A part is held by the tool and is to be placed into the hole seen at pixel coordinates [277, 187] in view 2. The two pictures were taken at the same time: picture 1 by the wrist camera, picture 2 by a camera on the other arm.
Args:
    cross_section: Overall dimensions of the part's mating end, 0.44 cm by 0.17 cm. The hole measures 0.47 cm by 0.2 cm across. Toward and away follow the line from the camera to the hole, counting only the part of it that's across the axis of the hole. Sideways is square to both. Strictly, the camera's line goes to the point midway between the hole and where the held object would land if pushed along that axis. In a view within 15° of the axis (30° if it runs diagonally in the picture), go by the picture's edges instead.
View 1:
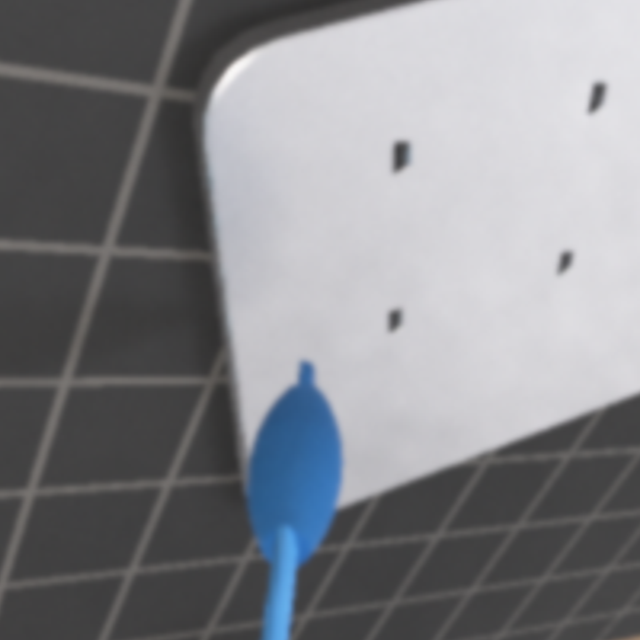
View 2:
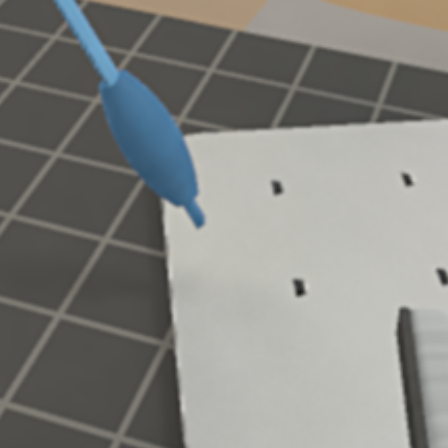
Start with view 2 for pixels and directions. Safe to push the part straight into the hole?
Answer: No. Swing the part's back end 29° to the right and 12° nearer to the camera, pivoting on its tip. Roll it 2° anticlockwise, as seen from its back end. Move the part 14 mm to the right and 22 mm further from the camera. Then push it straight in.
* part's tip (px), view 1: [307, 373]
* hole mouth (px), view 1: [401, 157]
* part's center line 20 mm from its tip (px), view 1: [294, 477]
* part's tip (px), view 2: [201, 222]
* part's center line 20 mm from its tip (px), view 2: [146, 133]
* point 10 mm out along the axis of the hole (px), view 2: [279, 149]
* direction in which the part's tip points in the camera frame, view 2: [0.45, 0.79, 0.41]
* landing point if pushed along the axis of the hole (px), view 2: [201, 261]
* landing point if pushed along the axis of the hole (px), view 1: [275, 318]
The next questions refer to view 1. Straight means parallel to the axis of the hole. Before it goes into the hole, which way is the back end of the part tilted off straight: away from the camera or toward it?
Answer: The back end is tilted 25° toward the camera.
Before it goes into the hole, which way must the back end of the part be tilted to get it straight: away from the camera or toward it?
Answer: The back end must be tilted 25° away from the camera.
